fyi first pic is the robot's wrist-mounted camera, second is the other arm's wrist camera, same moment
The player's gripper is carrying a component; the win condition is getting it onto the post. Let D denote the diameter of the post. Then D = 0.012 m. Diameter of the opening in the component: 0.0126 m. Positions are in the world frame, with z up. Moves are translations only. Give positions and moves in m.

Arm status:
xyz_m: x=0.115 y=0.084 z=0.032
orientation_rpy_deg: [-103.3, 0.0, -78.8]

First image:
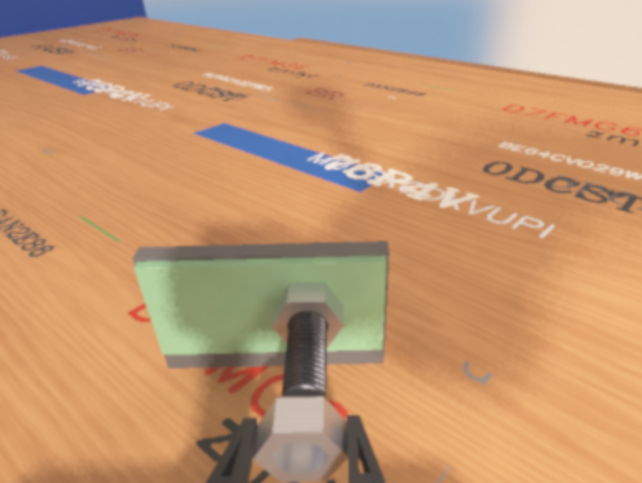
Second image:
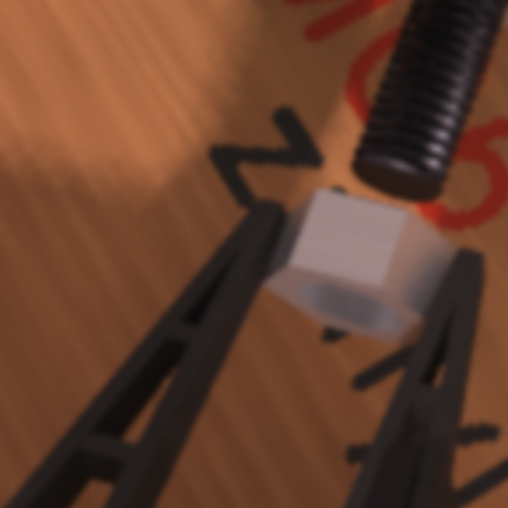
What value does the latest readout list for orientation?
[-103.3, 0.0, -78.8]
